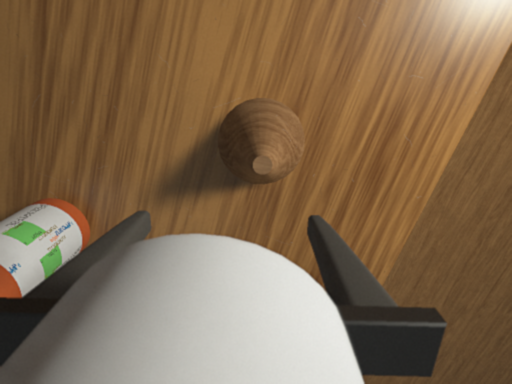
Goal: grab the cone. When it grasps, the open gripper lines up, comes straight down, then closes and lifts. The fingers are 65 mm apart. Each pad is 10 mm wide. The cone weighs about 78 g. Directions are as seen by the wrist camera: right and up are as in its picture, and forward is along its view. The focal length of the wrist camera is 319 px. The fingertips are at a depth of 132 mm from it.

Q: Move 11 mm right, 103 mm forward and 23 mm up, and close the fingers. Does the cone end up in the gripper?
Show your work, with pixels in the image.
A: Open fingertips: (211, 176) and (300, 178)
Their height above the table: 51 mm
Way in: clear.
The fingers overlap it by 12 mm from their tips.
They meet a corner or a slope.
That's too steep for friction to hold.
Answer: No

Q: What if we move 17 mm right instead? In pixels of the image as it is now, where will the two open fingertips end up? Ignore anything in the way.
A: (192, 221) and (348, 225)

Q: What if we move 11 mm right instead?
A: (176, 221) and (332, 225)

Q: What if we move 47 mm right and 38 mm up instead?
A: (264, 128) and (420, 133)

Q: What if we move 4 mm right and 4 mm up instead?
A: (161, 210) and (318, 214)

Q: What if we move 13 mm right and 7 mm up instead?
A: (182, 204) and (338, 208)

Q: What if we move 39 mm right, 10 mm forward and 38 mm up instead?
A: (245, 133) and (391, 137)

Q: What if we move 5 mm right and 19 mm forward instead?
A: (174, 217) and (311, 220)
